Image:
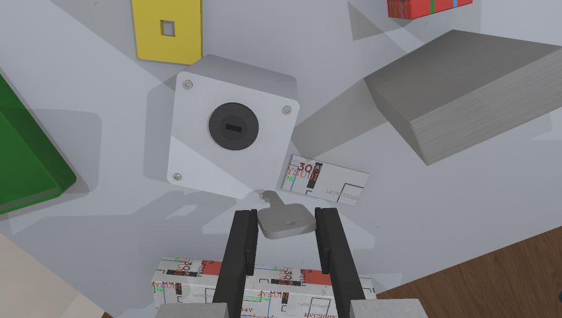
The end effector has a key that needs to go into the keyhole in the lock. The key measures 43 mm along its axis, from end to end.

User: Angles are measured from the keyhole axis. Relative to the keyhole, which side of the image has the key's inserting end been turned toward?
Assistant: Left

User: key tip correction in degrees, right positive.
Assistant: 14

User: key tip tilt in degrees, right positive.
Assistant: -14

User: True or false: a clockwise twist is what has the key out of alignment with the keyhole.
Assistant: False

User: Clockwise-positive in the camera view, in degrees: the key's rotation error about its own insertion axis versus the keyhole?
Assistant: -16°

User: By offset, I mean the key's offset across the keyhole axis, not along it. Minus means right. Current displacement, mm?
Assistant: -23.4 mm

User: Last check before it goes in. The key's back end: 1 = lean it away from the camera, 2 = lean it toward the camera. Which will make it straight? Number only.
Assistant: 1

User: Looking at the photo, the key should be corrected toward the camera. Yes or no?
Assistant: Yes
